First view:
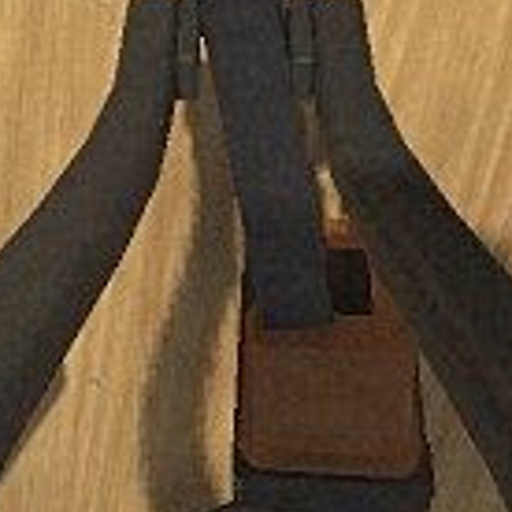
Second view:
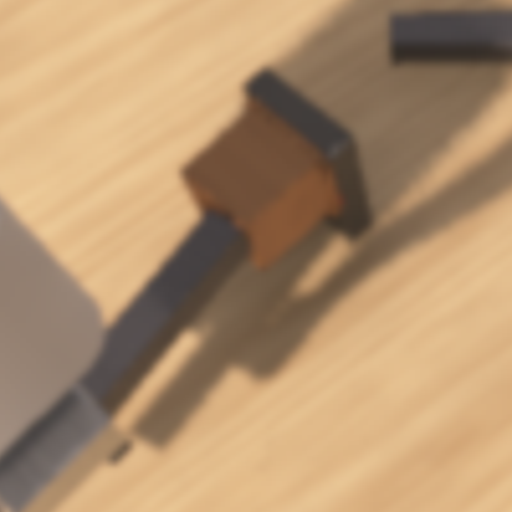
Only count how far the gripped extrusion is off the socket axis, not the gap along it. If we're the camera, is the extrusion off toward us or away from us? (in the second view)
toward us

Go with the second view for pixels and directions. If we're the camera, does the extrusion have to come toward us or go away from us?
away from us

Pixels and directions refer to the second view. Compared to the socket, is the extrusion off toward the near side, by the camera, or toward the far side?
Toward the near side, 5.7 mm.

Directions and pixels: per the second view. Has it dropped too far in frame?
Yes

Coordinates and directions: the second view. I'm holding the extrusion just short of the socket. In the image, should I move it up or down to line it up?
up

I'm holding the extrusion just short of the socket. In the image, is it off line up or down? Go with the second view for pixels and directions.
down

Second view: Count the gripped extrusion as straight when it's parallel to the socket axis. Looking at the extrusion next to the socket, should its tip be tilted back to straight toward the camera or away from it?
Its tip should be tilted back toward the camera.

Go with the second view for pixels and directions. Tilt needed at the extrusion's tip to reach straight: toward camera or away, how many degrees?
Toward, 4°

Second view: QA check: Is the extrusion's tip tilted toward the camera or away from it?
The tip is tilted 4° away from the camera.

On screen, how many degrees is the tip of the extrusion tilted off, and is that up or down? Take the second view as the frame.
7°, up

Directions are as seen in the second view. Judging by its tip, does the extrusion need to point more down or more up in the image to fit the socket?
down
